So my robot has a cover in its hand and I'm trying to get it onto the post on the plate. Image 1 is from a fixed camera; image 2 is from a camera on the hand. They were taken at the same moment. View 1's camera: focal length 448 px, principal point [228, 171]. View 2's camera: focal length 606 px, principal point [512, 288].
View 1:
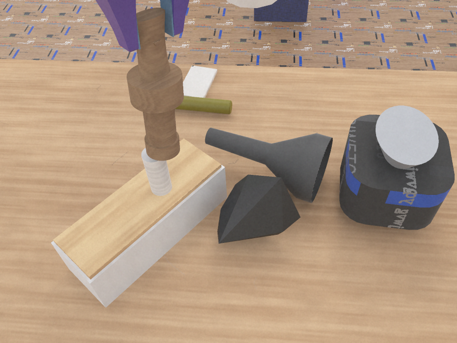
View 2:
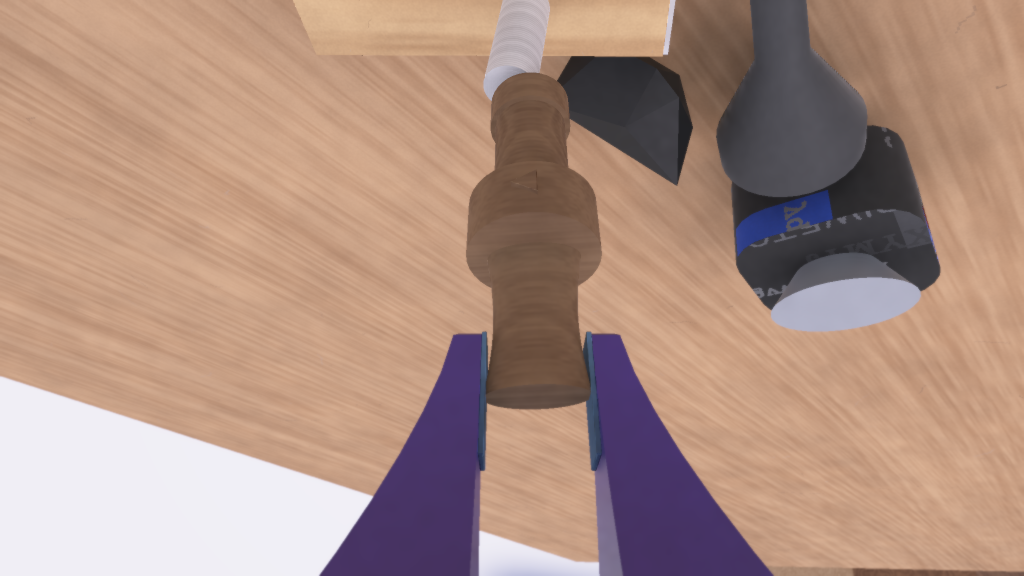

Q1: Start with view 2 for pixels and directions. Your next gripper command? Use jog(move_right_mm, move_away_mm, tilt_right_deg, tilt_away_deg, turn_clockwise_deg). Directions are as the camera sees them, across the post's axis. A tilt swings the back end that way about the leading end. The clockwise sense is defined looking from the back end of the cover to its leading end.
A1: jog(-5.3, -2.4, -7, 5, 0)
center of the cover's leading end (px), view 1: [163, 150]
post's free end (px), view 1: [152, 153]
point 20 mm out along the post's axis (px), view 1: [146, 127]
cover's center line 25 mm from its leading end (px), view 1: [158, 111]
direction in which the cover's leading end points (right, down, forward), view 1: [-0.01, 0.73, 0.68]
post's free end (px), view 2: [509, 88]
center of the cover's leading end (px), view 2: [529, 105]
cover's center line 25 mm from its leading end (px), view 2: [531, 181]
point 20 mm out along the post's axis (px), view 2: [496, 151]
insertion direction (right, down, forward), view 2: [0.13, -0.85, 0.51]
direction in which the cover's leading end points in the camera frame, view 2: [0.00, -0.81, 0.58]
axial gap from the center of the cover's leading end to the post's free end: 1.5 mm
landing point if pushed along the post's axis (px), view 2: [530, 100]
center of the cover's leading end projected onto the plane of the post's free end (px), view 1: [163, 151]

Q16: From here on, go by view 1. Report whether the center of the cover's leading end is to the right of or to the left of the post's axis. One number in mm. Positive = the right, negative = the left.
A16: 5.8

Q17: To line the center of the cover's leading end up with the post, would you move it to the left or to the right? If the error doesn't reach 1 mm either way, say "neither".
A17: left
